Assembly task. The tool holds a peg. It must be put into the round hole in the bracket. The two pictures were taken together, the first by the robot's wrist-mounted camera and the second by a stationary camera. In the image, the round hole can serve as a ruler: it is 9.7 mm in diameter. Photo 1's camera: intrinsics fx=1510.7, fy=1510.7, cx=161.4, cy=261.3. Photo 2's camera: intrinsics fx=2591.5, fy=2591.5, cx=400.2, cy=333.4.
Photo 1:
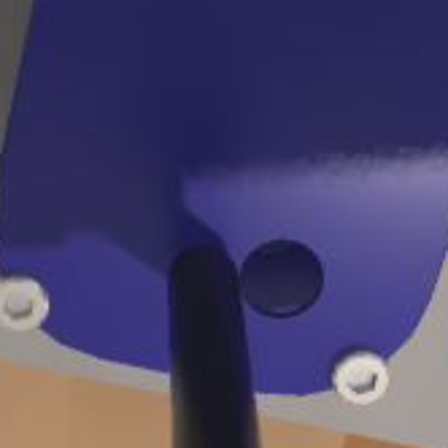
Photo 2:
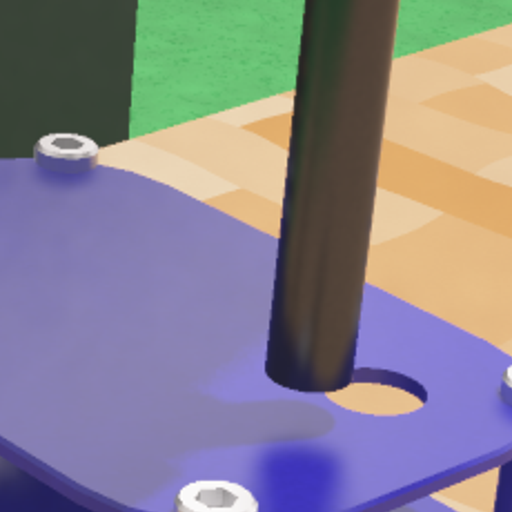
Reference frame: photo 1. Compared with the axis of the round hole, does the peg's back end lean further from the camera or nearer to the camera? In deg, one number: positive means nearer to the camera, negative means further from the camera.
-1
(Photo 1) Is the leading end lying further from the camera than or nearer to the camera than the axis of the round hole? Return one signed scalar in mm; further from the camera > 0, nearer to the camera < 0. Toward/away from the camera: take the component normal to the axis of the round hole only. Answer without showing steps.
-3.3
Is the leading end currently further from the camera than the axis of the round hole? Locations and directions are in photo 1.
no
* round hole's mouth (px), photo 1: (281, 279)
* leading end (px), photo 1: (202, 277)
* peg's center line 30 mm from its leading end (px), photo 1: (213, 402)
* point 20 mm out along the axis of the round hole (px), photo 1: (296, 352)
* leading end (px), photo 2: (308, 373)
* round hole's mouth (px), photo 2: (375, 391)
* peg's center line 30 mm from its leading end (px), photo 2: (346, 52)
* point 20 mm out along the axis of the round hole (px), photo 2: (398, 189)
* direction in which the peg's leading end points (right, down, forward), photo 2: [-0.12, 0.90, 0.42]
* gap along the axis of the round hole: 4.5 mm
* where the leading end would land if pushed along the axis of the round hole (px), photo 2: (304, 418)
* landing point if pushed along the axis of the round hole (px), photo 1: (201, 263)
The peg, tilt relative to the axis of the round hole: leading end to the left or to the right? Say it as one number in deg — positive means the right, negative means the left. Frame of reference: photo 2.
-1
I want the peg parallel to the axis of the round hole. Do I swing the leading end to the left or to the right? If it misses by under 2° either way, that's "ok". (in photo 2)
ok
